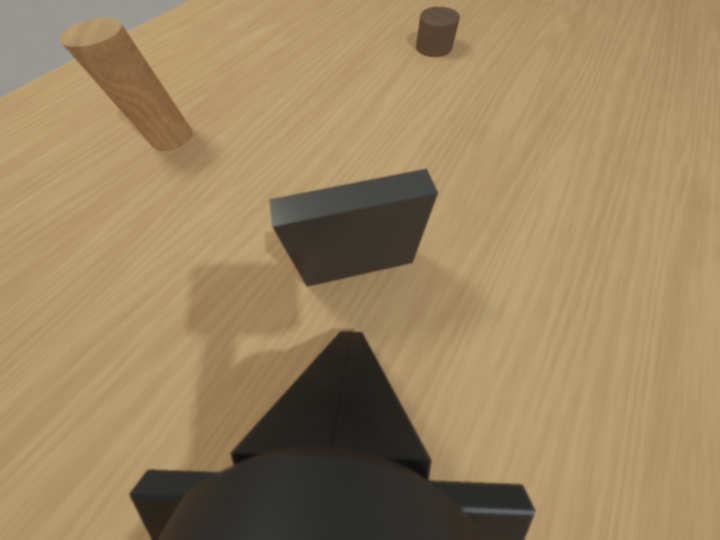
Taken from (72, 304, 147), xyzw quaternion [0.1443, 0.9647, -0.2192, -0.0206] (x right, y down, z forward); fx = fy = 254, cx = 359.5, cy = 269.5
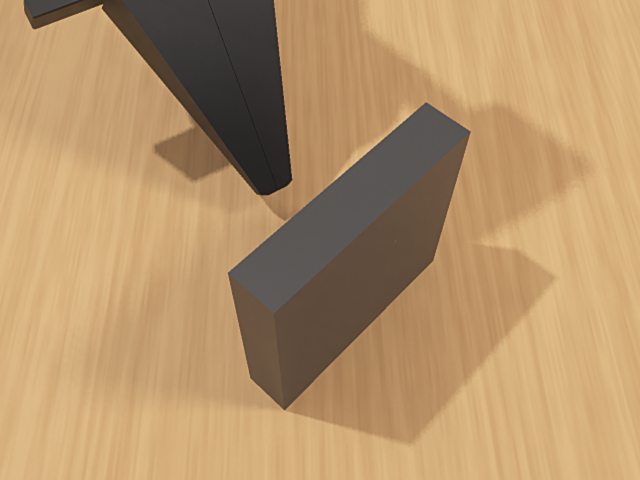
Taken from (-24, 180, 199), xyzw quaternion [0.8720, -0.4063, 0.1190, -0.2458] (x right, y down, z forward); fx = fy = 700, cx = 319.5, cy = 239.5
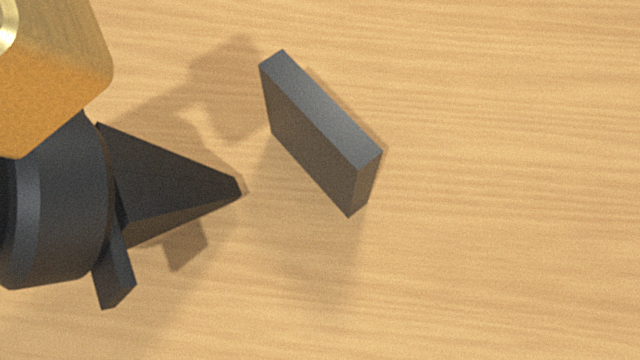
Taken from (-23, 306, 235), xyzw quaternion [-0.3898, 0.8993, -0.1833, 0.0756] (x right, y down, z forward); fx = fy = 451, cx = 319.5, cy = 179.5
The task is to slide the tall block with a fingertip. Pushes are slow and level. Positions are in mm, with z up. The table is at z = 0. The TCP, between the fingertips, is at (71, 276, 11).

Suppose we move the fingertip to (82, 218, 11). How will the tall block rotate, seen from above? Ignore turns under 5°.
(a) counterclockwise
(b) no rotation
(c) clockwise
c
